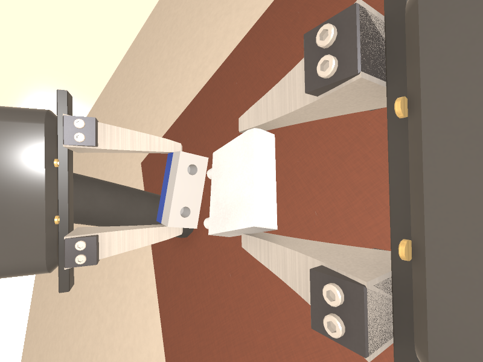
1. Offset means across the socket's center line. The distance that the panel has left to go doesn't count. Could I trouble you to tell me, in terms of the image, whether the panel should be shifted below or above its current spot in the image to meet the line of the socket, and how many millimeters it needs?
Above, 2.3 mm

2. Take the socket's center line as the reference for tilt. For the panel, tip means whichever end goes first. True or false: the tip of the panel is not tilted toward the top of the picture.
True

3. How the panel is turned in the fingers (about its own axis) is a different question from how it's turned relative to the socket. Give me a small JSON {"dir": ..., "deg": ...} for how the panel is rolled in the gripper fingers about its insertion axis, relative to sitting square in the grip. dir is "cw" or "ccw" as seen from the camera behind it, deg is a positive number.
{"dir": "cw", "deg": 13}

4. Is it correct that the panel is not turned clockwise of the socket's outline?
No

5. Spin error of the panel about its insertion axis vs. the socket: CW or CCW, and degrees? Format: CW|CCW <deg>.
CW 3
